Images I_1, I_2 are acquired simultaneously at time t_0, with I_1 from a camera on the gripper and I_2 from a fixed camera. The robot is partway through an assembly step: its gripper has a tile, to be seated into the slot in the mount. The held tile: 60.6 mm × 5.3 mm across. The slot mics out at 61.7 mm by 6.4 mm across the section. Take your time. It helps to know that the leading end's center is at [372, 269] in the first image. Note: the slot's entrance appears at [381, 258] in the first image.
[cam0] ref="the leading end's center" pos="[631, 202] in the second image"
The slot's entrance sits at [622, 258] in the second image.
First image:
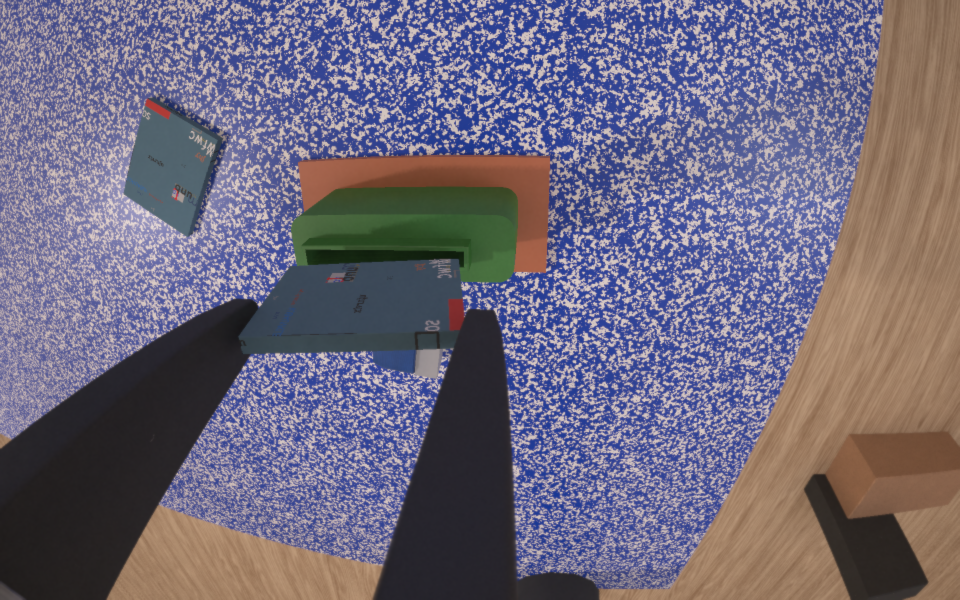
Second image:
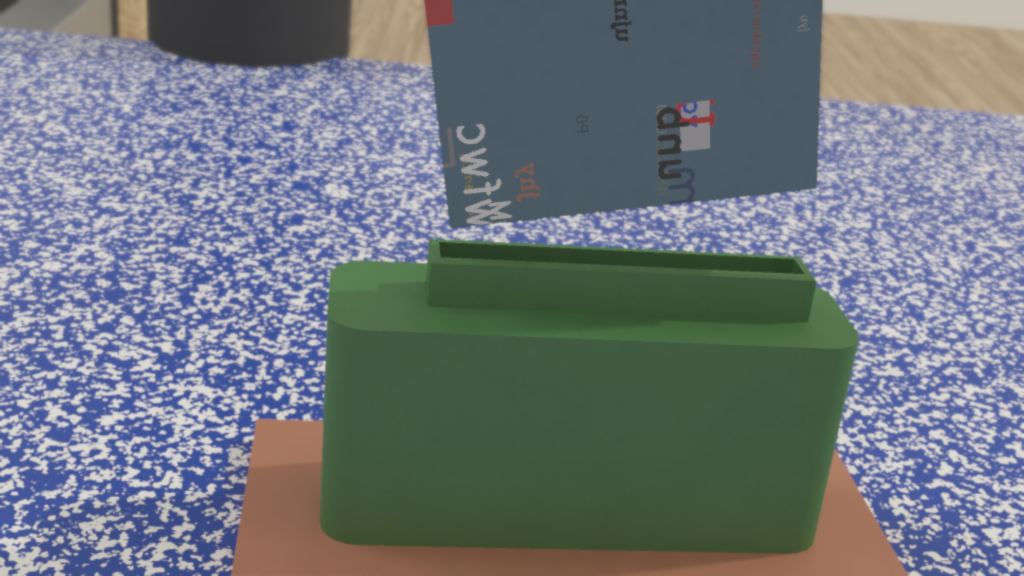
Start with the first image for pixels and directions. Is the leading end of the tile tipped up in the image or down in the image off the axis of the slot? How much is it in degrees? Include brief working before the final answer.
Leading end at [372, 269]
50 mm back along its center line: [350, 337]
If it were straight, that would be at [320, 345]
The difference has a component of 8.3 px up in the image
At about 3.25 px/mm, that's 8.3 / 3.25 = 2.6 mm
Its tail end leans asin(2.6 / 50) = 3° that way, so its leading end points down in the image
Final answer: Down, 3°

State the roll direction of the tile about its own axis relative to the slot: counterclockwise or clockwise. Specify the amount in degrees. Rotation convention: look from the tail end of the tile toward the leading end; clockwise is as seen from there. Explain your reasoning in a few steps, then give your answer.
Across its leading end, its midline runs from [291, 272] to [458, 265]
Matched to the slot, that would run from [291, 273] to [458, 265]
So it's rolled about 0°
Final answer: 0°

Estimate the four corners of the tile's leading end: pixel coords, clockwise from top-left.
[290, 266], [458, 258], [458, 272], [292, 279]

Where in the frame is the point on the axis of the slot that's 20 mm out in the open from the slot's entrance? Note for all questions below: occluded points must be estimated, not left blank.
[365, 281]

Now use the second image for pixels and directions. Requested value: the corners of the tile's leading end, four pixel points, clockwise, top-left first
[448, 215], [808, 176], [817, 189], [449, 228]

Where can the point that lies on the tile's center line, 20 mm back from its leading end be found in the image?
[627, 87]

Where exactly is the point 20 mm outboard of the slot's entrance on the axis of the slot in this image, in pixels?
[638, 145]

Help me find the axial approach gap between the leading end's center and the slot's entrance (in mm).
10.1 mm

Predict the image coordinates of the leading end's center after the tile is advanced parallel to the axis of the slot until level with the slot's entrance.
[624, 258]

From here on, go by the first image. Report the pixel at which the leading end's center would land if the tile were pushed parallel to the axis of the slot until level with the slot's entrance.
[380, 258]

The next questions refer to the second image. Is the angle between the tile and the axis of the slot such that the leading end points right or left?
Right

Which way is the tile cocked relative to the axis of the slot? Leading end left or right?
Right
